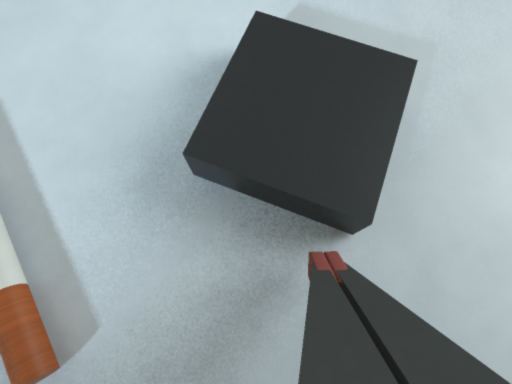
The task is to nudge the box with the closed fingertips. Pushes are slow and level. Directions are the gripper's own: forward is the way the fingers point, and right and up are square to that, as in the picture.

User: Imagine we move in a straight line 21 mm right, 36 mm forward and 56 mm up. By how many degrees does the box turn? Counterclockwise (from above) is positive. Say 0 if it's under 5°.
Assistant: 33

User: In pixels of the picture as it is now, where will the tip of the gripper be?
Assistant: [353, 129]

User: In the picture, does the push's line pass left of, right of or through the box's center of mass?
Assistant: Right of it
